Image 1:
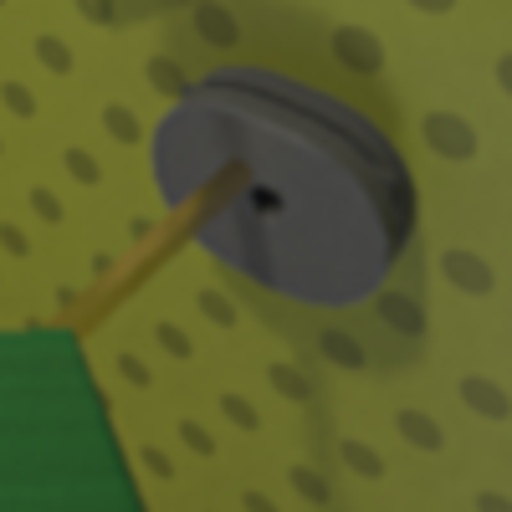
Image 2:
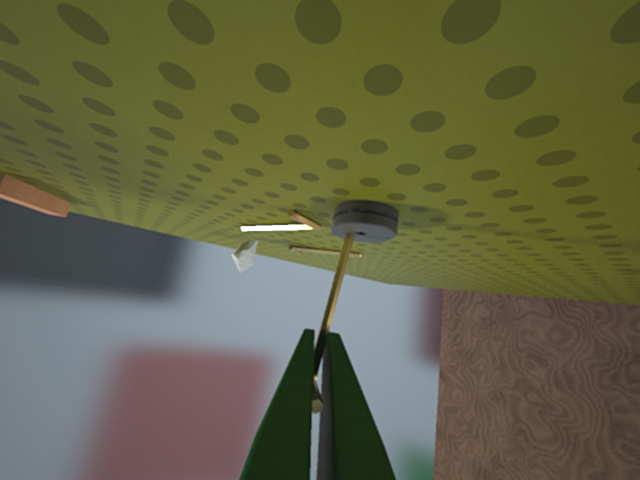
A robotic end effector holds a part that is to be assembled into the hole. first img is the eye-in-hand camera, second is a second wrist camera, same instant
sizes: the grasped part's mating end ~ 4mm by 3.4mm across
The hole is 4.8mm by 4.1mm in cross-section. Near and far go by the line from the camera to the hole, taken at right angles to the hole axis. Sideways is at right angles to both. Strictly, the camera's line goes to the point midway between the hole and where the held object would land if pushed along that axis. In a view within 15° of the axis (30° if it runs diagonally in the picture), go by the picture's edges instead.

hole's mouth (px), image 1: (266, 202)
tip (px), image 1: (240, 171)
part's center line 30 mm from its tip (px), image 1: (82, 316)
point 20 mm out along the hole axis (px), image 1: (171, 317)
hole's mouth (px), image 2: (360, 233)
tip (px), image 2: (350, 234)
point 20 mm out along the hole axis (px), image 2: (353, 285)
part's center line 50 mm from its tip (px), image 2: (315, 363)
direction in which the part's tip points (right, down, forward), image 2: [0.28, -0.94, 0.19]
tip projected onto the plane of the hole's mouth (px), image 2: (350, 233)
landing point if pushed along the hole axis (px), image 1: (242, 169)
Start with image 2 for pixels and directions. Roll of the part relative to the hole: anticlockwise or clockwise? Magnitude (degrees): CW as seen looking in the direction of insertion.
Hard to tell from this view: somewhere between 23° clockwise and 14° anticlockwise. I'd look again from closer, or from another side.
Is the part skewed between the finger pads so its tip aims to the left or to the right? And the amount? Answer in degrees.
right, 7°
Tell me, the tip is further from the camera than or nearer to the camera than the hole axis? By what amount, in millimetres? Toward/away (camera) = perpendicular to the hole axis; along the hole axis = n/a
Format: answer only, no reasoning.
further, 2.5 mm
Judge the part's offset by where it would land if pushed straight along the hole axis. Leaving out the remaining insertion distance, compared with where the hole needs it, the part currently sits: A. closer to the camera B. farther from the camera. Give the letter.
B
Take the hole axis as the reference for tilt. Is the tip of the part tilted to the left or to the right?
The tip is tilted to the right.
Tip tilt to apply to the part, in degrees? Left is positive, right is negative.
+7°
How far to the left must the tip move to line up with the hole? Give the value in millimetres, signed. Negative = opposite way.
-3.8
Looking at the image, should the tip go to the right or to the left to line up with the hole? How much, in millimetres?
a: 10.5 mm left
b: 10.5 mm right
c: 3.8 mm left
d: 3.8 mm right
d
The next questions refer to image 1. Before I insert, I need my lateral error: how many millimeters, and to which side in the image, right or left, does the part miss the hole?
4.3 mm, left
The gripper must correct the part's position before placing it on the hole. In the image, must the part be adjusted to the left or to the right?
To the right
